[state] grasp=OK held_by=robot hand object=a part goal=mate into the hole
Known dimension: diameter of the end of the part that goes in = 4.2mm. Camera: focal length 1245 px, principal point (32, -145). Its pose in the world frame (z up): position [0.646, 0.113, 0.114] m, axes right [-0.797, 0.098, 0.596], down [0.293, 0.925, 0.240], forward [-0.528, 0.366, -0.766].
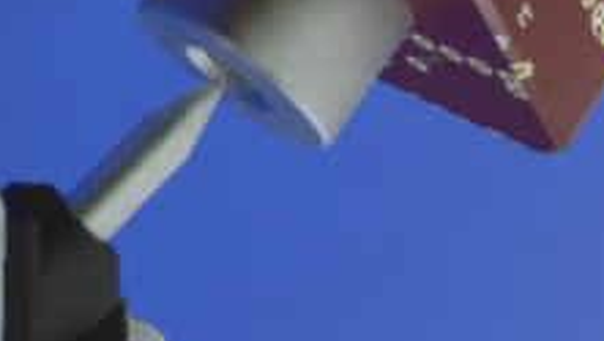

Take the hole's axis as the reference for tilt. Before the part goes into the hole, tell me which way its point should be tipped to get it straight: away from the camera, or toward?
Away

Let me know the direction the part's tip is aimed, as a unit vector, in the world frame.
[-0.83, -0.53, 0.18]

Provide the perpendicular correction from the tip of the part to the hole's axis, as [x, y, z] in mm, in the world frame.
[-0.7, 1.0, -0.8]

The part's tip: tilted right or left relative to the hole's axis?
Right

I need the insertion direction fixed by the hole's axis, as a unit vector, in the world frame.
[-0.84, -0.54, 0.00]

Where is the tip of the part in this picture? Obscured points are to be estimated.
(226, 76)

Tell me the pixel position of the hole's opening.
(227, 78)

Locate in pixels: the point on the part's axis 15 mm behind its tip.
(77, 226)

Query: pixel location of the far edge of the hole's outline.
(223, 85)

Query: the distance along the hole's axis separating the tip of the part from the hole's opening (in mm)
0 mm

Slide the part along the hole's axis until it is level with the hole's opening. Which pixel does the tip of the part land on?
(228, 73)
